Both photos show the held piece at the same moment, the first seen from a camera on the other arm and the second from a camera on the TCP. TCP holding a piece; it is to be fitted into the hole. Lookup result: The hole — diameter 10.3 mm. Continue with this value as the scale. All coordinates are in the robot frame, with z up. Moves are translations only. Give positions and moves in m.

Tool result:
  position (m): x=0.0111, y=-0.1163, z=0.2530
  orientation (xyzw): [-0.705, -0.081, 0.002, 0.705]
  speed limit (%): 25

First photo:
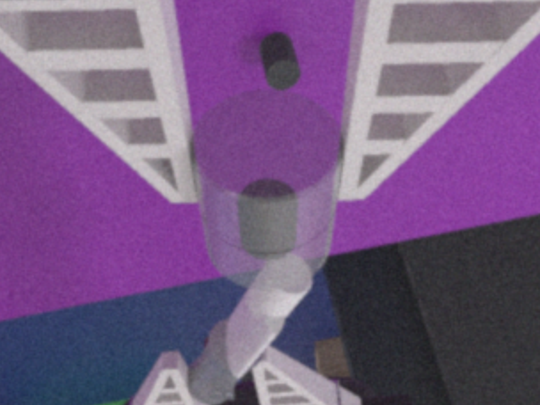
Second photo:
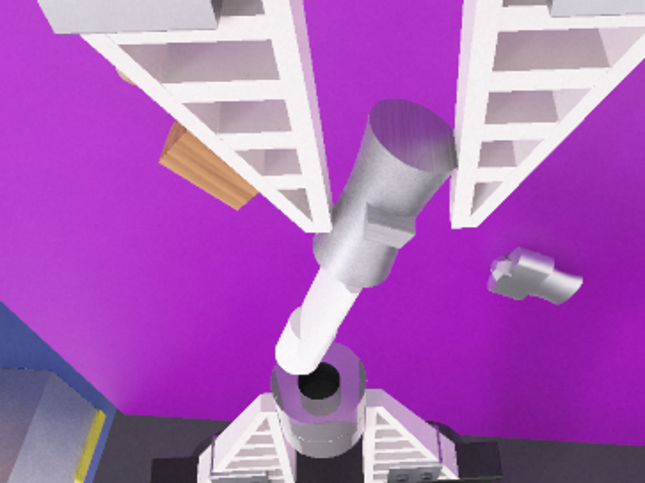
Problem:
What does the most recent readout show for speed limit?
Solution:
25%
